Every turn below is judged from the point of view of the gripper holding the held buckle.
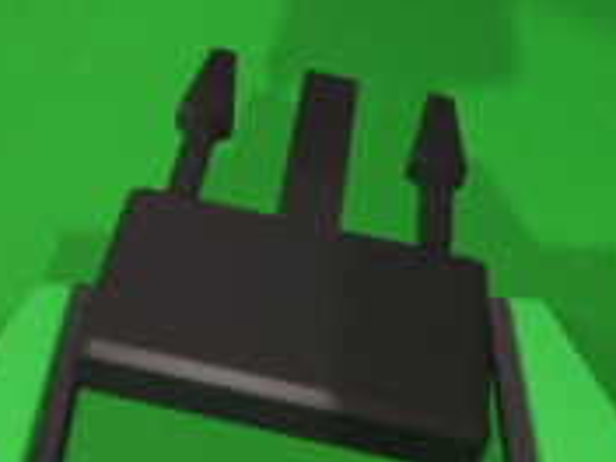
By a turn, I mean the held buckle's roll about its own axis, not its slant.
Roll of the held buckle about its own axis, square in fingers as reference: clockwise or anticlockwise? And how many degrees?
6.5° clockwise
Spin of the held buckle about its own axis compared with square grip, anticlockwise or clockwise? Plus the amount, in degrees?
6.5° clockwise
